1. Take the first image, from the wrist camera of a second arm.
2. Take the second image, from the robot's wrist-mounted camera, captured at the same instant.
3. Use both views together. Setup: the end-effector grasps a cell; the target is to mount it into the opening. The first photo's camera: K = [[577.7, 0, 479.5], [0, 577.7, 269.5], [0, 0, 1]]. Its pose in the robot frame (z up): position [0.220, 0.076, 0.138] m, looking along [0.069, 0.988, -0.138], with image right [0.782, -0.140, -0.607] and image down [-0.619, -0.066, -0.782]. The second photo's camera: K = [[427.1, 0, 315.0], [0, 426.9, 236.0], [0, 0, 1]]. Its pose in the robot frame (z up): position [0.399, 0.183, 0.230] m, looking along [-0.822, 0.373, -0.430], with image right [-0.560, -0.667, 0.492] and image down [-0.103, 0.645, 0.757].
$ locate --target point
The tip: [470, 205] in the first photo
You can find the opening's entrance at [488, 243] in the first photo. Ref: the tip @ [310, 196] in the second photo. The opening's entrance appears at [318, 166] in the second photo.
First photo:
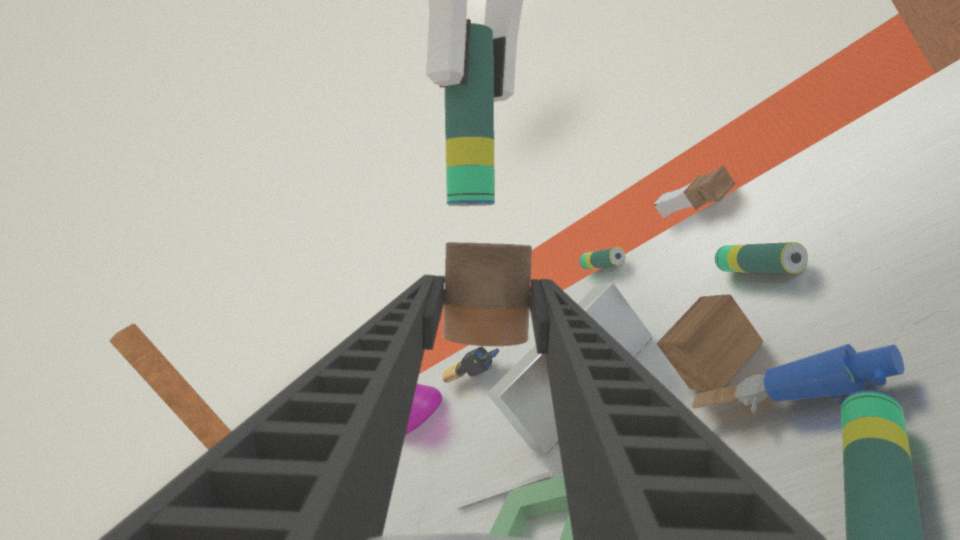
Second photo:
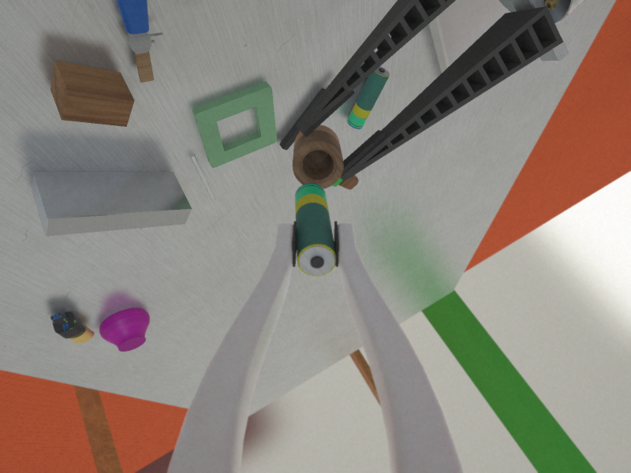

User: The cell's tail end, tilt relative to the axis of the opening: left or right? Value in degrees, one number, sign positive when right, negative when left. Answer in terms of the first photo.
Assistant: -2.9

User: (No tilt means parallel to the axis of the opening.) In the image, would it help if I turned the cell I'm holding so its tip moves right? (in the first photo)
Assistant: No

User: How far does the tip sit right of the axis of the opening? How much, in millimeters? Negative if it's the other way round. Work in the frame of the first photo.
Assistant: -6

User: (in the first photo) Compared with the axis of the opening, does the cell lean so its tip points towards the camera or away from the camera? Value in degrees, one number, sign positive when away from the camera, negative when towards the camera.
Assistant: 0.5

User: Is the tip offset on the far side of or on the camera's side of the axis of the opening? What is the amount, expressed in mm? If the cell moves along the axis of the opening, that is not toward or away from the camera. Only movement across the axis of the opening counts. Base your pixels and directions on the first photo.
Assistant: 10 mm to the far side

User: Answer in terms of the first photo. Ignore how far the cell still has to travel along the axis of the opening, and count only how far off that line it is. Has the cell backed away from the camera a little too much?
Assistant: Yes

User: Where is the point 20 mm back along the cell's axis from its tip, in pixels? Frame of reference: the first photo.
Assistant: [469, 136]

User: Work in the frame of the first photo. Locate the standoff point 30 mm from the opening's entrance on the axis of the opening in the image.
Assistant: [493, 134]

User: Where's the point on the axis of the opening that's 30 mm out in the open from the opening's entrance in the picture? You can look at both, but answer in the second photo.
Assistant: [319, 193]

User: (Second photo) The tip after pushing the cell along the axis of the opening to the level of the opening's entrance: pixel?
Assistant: [310, 186]

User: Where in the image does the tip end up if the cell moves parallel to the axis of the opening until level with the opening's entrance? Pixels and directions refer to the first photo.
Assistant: [469, 242]
